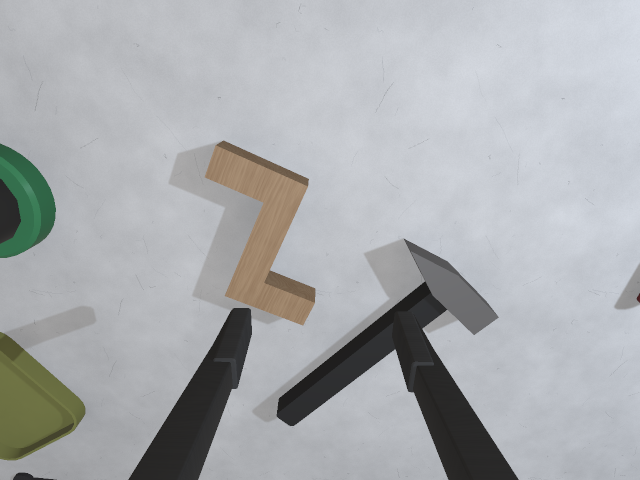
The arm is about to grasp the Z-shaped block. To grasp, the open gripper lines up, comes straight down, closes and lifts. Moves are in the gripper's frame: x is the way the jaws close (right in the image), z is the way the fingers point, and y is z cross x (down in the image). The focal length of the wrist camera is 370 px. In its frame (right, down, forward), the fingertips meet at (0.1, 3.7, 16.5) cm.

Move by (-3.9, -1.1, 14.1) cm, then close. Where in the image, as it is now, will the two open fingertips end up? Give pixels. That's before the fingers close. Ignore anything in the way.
(231, 202) and (311, 204)

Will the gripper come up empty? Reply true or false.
false

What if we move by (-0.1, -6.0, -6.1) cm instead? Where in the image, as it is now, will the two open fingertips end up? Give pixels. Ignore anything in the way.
(189, 261) and (463, 267)
